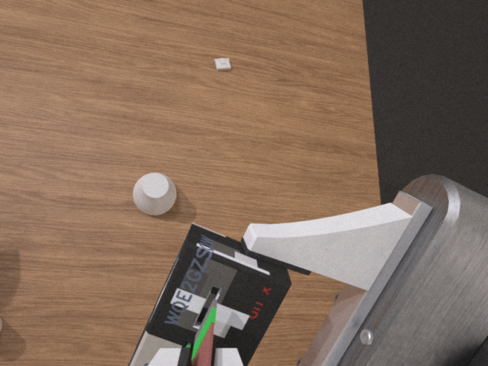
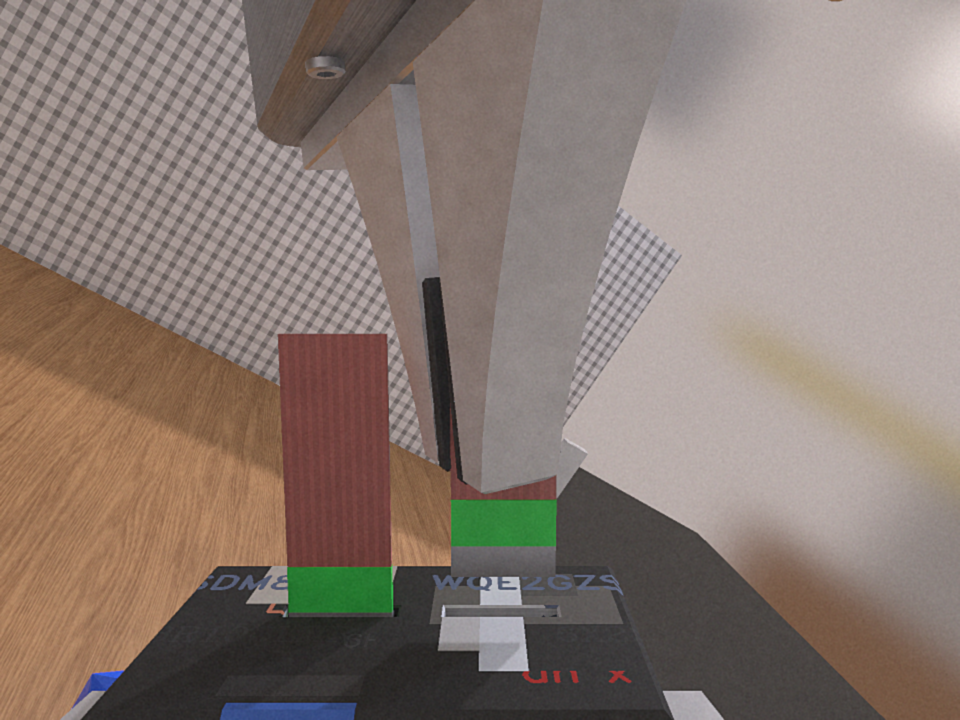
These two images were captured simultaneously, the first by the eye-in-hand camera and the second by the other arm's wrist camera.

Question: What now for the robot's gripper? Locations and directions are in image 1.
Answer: It's lined up and straight, so push it straight in.

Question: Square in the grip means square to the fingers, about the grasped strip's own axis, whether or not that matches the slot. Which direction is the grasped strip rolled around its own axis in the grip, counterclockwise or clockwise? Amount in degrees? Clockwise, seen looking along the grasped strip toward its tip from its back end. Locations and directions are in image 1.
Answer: 25° clockwise
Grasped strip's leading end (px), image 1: [206, 317]
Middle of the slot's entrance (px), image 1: [207, 308]
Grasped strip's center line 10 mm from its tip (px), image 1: [202, 342]
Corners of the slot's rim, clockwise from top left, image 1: [213, 286], [220, 289], [201, 329], [193, 326]
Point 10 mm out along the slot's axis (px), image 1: [204, 331]
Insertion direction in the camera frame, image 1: [-0.04, -0.24, 0.97]
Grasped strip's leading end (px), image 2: [503, 575]
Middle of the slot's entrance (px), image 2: [501, 610]
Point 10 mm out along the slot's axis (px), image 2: [501, 535]
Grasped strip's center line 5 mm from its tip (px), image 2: [503, 537]
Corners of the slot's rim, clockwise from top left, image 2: [445, 606], [557, 606], [559, 615], [444, 615]
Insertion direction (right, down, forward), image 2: [0.00, 0.99, 0.13]
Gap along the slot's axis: 5 mm
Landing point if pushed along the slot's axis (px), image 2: [503, 610]
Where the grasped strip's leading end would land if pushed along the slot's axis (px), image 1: [207, 307]
